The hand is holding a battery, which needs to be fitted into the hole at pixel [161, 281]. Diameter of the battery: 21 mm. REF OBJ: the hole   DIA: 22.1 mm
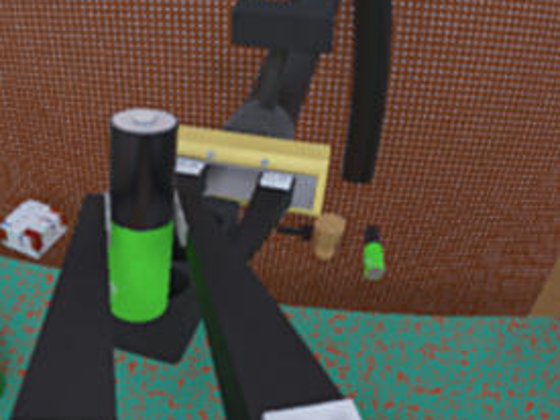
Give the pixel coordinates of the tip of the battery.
(137, 302)
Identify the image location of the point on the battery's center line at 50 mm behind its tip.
(142, 179)
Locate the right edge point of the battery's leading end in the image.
(166, 304)
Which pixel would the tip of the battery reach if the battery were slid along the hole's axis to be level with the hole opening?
(136, 305)
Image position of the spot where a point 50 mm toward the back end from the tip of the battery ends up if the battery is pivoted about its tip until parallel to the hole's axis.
(142, 177)
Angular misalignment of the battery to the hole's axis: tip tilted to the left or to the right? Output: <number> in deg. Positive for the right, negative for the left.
0
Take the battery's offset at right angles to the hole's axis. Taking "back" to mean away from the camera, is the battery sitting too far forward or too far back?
too far forward
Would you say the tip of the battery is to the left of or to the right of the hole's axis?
left
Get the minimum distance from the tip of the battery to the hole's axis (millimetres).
18 mm
